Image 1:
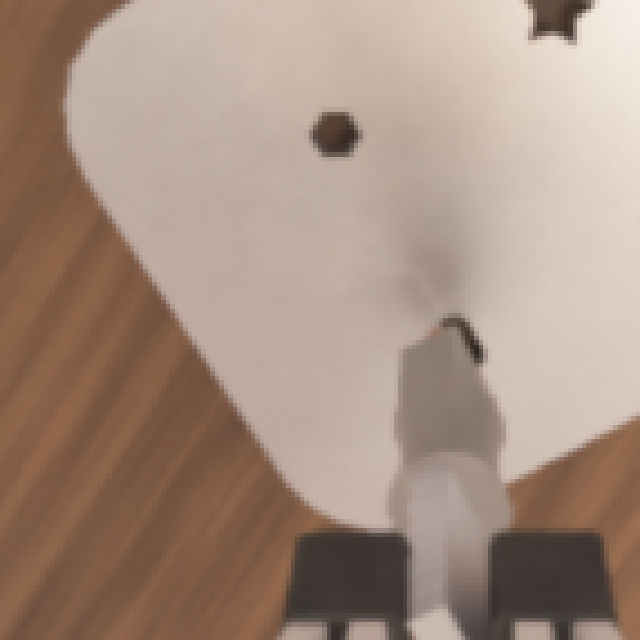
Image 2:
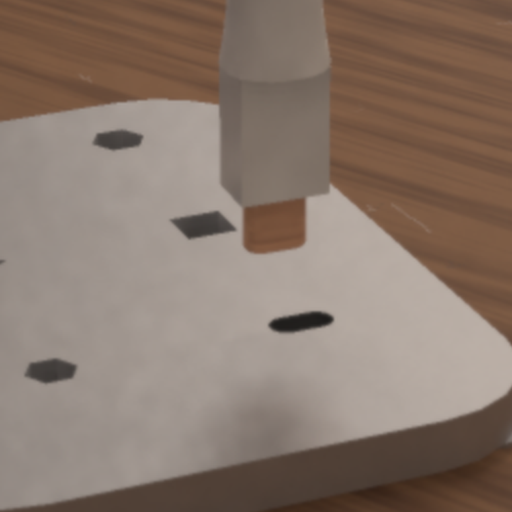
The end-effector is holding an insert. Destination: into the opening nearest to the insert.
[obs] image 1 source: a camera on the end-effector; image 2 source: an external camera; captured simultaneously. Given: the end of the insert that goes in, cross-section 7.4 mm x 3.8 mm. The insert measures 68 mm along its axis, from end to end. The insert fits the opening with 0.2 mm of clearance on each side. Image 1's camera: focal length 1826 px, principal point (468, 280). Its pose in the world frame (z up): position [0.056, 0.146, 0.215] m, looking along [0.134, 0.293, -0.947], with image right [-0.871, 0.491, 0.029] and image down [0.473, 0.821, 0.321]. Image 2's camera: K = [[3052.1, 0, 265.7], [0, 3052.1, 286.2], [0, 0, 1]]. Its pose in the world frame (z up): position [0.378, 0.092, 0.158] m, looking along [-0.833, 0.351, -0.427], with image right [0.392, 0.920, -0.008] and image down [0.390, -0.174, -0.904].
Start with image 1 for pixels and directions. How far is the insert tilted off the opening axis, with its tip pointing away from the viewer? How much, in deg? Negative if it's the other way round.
0
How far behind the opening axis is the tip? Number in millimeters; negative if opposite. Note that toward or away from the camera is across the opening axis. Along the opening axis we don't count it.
-2.9
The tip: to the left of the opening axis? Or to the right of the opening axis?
Left
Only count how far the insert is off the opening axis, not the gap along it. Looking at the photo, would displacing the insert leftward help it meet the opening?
No
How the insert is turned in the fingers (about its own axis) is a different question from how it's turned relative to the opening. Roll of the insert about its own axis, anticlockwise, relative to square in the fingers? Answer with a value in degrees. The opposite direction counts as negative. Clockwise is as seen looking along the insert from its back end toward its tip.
28
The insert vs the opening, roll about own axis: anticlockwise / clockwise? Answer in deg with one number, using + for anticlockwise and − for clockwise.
-2
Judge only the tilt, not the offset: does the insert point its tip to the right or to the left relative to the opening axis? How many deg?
Right, 1 degree
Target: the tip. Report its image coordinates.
(448, 352)
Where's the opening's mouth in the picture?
(461, 343)
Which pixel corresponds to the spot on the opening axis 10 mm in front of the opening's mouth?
(463, 373)
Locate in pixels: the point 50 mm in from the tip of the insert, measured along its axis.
(449, 552)
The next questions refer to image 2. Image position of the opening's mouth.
(301, 322)
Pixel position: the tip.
(274, 244)
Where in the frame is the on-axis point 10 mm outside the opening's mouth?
(301, 242)
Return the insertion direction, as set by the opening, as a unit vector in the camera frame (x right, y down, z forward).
[0.01, 0.90, 0.43]
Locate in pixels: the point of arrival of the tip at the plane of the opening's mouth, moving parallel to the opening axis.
(275, 327)
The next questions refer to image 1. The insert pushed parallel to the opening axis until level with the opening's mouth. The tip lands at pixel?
(447, 321)
